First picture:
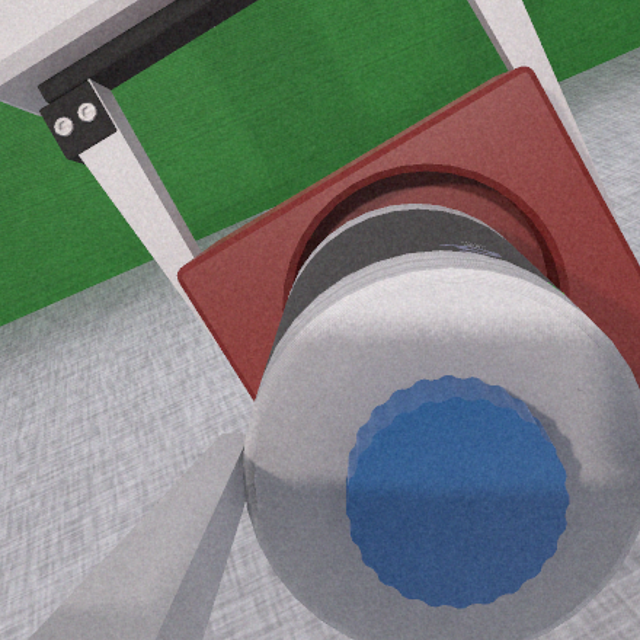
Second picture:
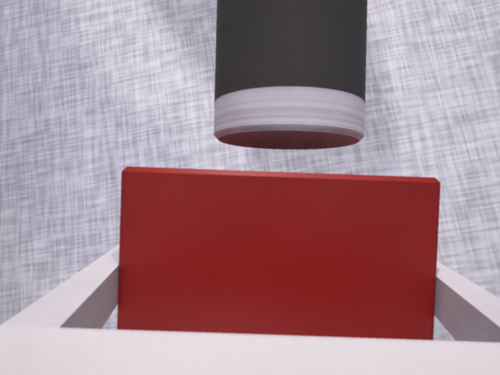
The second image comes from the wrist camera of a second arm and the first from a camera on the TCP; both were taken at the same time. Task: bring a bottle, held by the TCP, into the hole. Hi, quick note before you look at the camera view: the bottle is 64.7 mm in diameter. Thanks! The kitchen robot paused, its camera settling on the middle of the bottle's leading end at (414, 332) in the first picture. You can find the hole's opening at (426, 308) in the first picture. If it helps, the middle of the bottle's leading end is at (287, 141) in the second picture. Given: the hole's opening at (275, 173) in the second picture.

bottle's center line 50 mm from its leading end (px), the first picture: (427, 386)
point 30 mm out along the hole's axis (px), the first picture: (431, 331)
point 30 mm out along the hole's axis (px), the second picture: (277, 104)
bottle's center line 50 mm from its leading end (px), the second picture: (290, 28)
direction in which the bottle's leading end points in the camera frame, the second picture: [-0.02, 1.00, -0.01]
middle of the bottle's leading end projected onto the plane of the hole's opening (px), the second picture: (286, 174)
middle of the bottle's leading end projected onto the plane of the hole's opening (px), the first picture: (412, 321)
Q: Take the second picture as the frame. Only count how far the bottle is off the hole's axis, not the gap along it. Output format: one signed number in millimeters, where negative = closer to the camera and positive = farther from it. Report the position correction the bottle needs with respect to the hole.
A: -2
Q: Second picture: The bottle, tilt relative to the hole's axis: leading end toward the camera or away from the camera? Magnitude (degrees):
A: toward, 2 degrees
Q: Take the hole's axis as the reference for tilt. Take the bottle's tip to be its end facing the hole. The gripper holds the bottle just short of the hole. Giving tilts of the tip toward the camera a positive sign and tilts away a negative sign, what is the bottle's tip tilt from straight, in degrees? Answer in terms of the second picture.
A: +2°
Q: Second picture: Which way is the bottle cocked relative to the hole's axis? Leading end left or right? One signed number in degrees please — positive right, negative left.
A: 1
